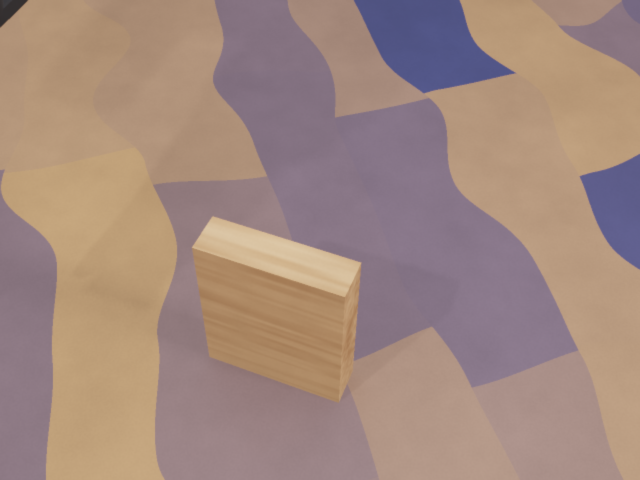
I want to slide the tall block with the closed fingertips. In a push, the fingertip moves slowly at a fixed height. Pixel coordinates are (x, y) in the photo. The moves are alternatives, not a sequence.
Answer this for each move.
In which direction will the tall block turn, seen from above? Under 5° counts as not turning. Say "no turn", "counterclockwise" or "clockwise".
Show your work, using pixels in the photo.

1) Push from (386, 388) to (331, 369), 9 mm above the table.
Center of mass: (278, 313)
The line of the push goes through the center of mass.
That leaves almost no lever to turn it.
Answer: no turn

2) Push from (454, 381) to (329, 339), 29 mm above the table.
Center of mass: (278, 313)
The line of the push goes through the center of mass.
That leaves almost no lever to turn it.
Answer: no turn
